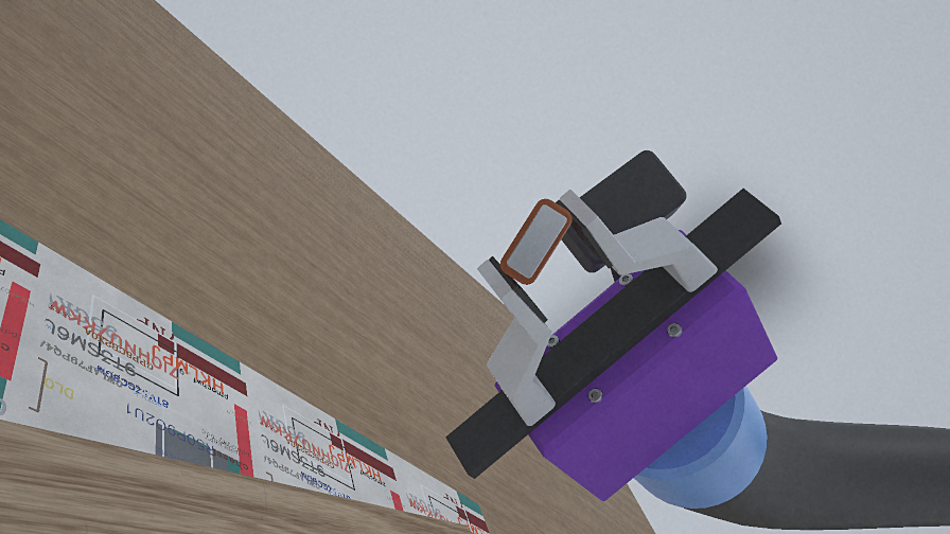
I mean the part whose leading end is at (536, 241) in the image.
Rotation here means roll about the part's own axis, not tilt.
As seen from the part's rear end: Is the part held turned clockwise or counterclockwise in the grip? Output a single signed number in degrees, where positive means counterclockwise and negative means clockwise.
-17.4
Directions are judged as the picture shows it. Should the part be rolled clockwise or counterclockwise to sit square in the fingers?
Clockwise
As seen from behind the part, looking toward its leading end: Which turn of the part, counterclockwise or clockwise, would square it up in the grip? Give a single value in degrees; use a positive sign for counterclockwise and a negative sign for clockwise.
17.4
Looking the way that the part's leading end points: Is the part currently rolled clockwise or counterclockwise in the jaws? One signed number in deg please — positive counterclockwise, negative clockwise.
-17.4
